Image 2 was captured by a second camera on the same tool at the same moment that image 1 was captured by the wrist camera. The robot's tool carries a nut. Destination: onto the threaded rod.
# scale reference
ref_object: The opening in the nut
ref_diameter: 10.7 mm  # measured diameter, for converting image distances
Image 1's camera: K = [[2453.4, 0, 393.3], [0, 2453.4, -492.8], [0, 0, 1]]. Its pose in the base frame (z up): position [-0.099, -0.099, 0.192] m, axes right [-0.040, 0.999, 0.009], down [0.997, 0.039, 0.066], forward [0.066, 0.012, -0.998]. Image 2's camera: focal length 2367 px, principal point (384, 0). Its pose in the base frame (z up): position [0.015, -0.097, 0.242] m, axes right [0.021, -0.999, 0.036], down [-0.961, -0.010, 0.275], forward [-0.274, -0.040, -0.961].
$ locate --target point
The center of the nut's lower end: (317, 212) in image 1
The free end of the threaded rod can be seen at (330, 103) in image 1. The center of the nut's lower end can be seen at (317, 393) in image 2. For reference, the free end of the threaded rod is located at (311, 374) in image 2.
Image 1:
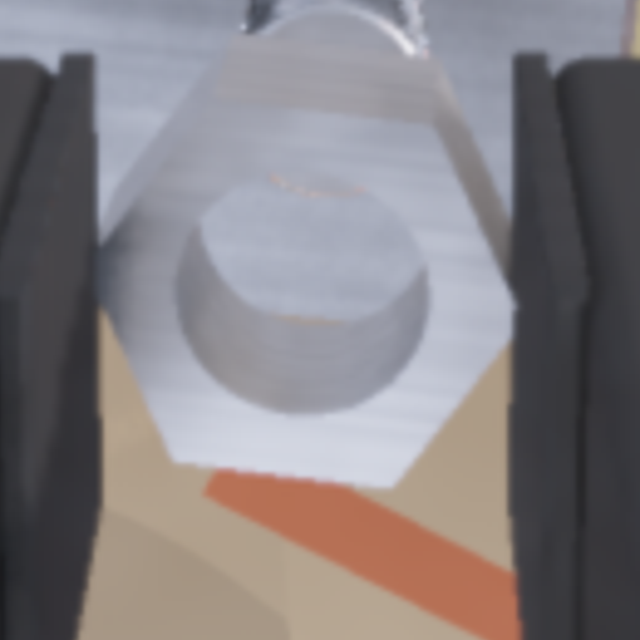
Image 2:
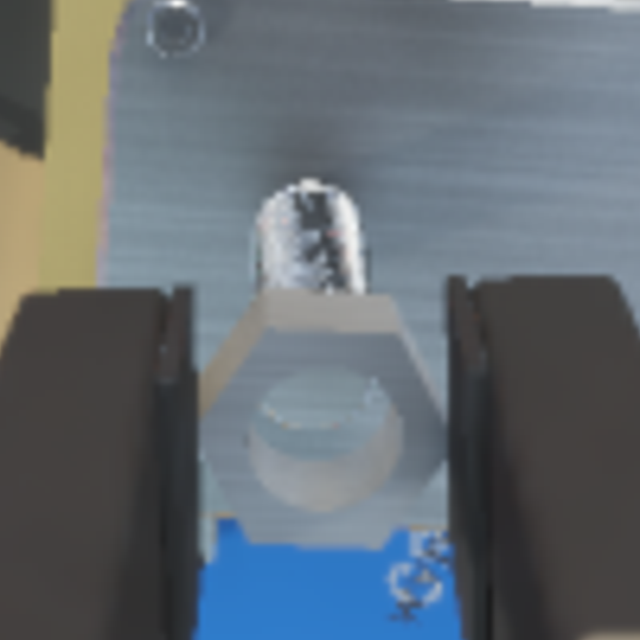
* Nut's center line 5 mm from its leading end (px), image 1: (308, 259)
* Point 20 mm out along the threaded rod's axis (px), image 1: (322, 255)
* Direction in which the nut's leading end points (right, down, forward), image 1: [0.04, -0.12, 0.99]
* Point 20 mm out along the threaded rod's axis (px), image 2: (313, 499)
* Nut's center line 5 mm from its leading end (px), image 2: (321, 420)
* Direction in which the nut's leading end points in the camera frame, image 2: [-0.09, -0.22, 0.97]
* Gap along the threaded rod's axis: 8.4 mm
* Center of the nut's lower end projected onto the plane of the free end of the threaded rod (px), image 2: (316, 345)
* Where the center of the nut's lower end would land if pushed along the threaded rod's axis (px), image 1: (320, 152)

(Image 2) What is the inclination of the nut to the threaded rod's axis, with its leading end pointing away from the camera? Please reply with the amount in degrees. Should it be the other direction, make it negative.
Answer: 3

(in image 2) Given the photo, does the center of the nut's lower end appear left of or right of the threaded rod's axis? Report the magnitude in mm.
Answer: 0.4 mm right

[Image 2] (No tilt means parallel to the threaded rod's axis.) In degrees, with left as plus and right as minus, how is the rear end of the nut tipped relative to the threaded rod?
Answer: -3°

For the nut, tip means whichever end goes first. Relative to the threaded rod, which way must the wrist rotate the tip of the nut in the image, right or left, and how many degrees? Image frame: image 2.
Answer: Right, 3 degrees

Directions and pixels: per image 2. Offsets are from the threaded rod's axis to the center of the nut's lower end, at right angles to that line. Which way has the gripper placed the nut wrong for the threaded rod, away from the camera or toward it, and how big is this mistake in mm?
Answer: Toward the camera, 2.4 mm.

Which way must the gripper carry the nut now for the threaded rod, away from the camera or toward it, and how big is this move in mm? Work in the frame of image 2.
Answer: Away from the camera, 2.4 mm.
